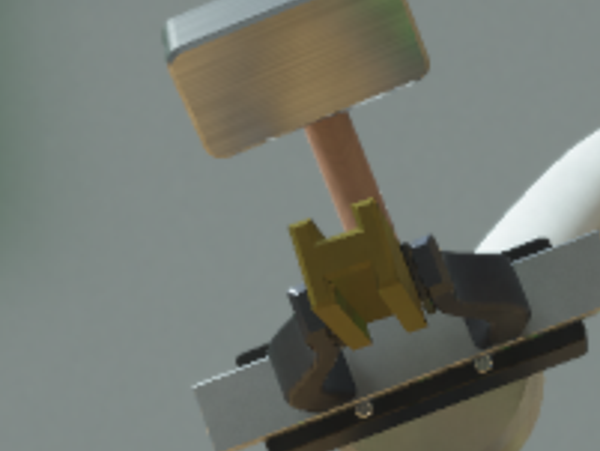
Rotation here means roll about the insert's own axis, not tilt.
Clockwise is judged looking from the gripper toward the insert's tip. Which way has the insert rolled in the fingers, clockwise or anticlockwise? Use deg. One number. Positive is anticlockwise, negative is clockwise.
3.6
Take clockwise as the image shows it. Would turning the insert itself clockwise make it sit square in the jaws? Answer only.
No
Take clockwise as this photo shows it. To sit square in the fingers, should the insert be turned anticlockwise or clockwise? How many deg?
Anticlockwise, 3.6°
